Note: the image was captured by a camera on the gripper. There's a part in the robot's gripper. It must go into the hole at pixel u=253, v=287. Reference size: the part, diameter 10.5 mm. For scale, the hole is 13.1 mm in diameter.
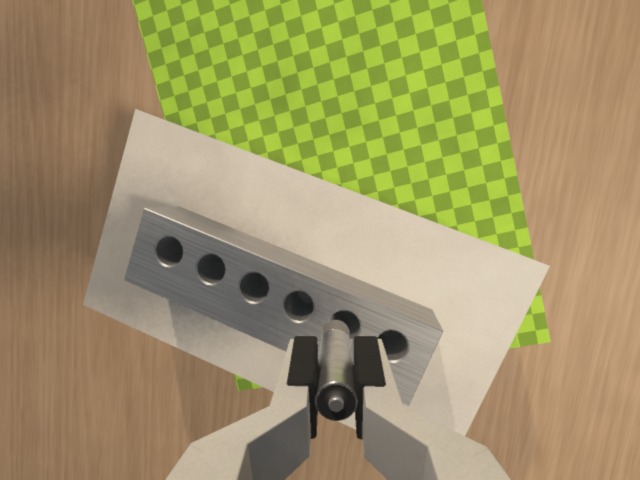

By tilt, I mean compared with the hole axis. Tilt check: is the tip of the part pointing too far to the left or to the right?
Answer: left

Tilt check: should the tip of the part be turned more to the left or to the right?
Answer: right

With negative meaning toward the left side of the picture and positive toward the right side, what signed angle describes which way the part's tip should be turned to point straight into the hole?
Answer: +7°

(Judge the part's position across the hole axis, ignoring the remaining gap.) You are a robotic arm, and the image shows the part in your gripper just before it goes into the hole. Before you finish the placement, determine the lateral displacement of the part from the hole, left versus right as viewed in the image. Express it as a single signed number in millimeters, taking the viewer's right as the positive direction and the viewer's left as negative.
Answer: +37.2 mm

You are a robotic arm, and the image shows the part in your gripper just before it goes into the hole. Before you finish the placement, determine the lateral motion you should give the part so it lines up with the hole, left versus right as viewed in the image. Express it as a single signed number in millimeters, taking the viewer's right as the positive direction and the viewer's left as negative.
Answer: -37.2 mm

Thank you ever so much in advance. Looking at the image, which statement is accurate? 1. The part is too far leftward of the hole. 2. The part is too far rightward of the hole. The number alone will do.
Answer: 2

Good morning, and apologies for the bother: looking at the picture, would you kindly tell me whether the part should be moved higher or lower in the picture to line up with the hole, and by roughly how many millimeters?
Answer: Higher, by 12.1 mm
